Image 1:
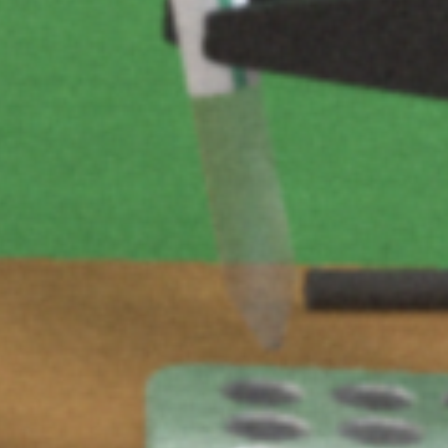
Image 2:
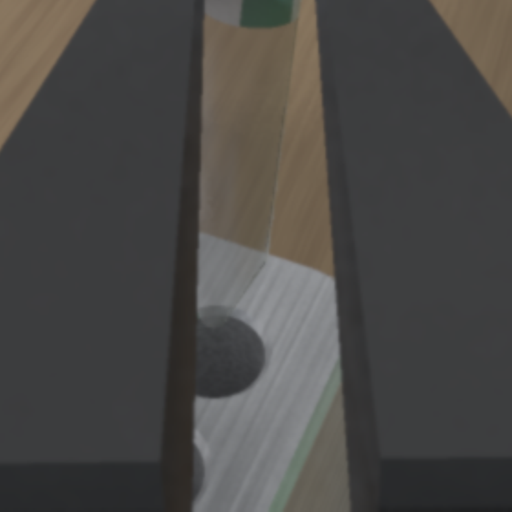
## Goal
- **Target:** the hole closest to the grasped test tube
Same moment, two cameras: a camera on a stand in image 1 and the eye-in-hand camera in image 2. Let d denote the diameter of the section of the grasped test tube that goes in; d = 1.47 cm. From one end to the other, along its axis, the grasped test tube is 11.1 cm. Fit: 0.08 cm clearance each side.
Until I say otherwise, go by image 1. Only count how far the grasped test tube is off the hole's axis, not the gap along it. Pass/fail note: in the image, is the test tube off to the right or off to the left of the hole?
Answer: Off to the right
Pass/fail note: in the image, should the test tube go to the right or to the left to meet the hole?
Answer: To the left
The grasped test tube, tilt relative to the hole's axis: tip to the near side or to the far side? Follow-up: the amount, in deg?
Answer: 1° to the near side
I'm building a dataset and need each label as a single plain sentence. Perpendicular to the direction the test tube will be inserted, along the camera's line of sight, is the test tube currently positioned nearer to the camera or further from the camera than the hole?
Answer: It is positioned further from the camera.
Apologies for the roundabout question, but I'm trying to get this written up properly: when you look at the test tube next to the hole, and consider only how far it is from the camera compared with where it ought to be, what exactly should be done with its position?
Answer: Move it closer to the camera
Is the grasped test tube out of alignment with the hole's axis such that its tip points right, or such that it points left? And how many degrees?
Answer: 13° right
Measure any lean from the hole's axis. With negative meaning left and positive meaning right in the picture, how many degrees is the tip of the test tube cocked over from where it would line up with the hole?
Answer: 13°
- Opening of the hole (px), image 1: [262, 392]
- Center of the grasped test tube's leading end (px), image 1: [273, 347]
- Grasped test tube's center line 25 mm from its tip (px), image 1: [251, 229]
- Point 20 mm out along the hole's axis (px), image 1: [267, 297]
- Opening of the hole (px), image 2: [215, 350]
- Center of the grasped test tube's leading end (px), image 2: [213, 320]
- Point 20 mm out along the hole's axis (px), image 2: [210, 263]
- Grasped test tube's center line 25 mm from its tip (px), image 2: [228, 184]
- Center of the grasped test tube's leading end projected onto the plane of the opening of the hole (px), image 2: [215, 360]
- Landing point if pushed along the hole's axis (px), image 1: [270, 391]
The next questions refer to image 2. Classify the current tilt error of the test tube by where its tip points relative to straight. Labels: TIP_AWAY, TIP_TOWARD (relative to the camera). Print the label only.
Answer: TIP_TOWARD
